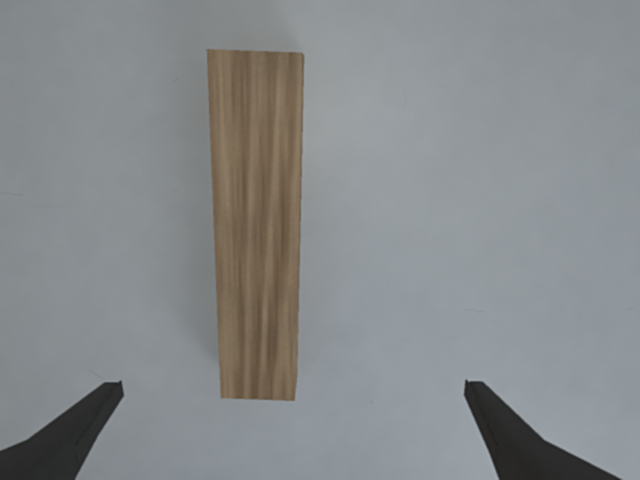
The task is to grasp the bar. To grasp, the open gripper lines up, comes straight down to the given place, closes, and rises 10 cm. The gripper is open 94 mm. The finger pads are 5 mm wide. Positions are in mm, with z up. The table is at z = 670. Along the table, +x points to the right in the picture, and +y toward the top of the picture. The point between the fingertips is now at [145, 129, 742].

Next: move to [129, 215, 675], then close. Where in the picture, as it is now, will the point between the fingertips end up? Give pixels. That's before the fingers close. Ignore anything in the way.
[257, 62]

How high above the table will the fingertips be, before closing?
5 mm

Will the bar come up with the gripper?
Yes

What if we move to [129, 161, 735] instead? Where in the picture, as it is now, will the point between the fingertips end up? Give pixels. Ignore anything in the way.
[231, 269]
